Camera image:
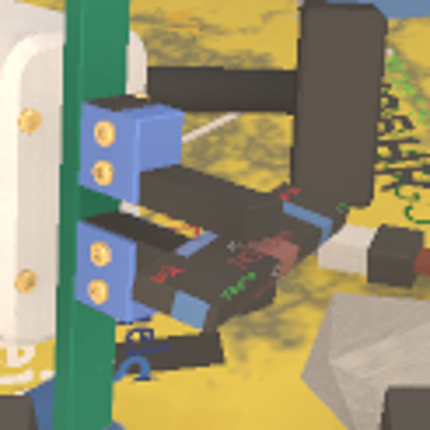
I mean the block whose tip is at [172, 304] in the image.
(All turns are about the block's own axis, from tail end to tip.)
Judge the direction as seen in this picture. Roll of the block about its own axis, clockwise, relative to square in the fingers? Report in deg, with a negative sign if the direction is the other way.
+11
